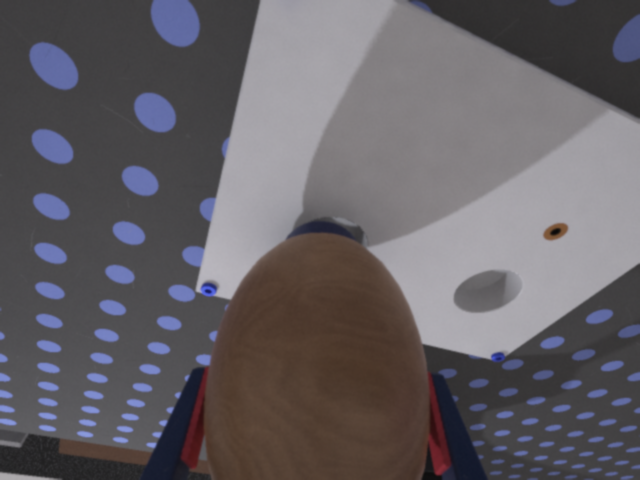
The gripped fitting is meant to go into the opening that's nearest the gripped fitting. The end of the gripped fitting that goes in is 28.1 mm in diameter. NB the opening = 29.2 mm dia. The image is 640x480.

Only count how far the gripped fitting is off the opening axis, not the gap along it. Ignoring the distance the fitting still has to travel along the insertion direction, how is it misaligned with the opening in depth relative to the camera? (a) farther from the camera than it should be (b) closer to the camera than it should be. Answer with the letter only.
b
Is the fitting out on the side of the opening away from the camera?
No
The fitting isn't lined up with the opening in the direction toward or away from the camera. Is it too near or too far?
Too near
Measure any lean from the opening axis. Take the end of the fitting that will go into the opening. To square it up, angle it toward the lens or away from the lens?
Away from the lens
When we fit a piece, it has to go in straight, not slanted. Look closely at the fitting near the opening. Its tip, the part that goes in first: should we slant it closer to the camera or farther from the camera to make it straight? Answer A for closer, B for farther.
B
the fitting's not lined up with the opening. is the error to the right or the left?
to the left
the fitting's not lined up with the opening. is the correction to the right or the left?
to the right
